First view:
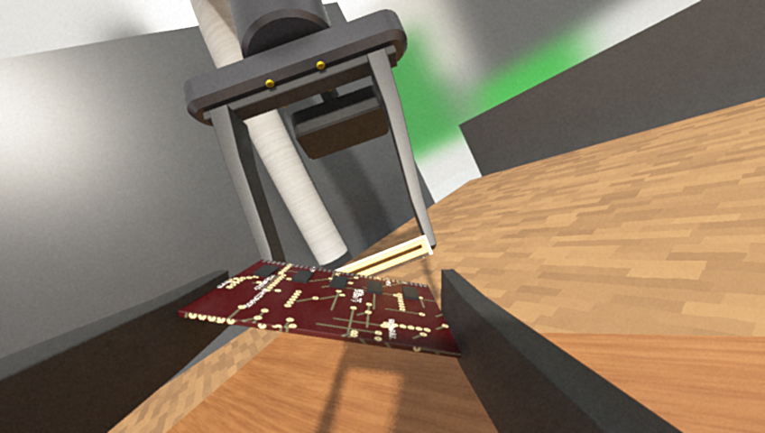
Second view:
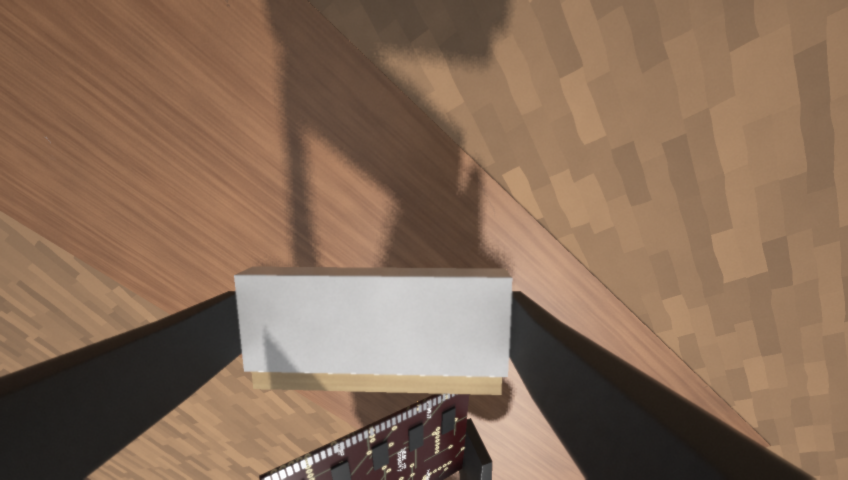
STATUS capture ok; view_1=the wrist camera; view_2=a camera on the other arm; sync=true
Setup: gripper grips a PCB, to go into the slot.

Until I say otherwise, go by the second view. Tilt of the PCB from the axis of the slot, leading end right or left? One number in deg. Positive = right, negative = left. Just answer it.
-2
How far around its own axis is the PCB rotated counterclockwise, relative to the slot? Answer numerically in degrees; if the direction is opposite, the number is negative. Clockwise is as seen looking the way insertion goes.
-31
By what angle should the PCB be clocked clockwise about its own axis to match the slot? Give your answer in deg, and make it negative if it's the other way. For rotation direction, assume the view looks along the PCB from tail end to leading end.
-31
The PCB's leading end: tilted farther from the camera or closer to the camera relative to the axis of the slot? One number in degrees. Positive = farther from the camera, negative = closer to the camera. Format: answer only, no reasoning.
-17
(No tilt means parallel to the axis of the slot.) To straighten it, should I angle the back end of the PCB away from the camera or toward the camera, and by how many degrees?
Toward the camera, 17 degrees
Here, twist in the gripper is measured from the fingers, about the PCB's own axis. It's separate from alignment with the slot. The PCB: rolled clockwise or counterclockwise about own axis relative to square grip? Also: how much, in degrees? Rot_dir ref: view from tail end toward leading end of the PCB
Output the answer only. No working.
clockwise, 9°
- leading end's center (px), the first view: (345, 273)
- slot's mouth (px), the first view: (350, 273)
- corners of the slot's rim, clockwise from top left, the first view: (281, 298), (419, 245), (420, 248), (282, 302)
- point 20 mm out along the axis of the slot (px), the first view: (342, 273)
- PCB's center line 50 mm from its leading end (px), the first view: (325, 323)
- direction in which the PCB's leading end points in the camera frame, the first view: [-0.01, -0.09, 1.00]
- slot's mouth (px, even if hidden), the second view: (377, 385)
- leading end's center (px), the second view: (378, 421)
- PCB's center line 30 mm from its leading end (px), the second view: (383, 473)
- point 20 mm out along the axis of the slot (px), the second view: (378, 439)
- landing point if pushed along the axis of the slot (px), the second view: (377, 385)
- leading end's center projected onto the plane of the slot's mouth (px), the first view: (350, 273)
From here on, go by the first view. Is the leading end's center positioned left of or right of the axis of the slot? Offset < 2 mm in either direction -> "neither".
neither
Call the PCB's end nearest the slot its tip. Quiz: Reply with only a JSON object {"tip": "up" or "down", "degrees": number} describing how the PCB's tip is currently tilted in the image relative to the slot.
{"tip": "up", "degrees": 16}
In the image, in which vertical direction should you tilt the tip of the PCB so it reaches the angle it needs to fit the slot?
Down
